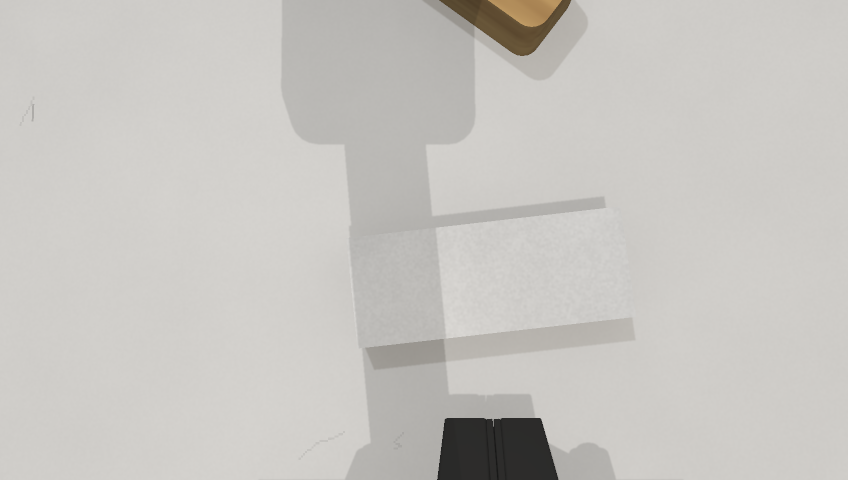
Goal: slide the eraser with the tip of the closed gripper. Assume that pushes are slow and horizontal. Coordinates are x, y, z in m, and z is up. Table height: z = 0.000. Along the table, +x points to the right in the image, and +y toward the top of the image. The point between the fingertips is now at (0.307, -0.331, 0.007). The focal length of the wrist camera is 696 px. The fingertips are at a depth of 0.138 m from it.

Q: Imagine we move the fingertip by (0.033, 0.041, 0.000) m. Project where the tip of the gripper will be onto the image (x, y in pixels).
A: (650, 231)

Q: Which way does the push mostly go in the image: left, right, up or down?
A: up

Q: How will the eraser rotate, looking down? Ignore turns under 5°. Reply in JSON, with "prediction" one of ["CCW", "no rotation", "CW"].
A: {"prediction": "CCW"}

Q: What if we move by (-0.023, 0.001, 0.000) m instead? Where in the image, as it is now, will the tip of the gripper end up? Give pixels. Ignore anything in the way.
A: (377, 429)
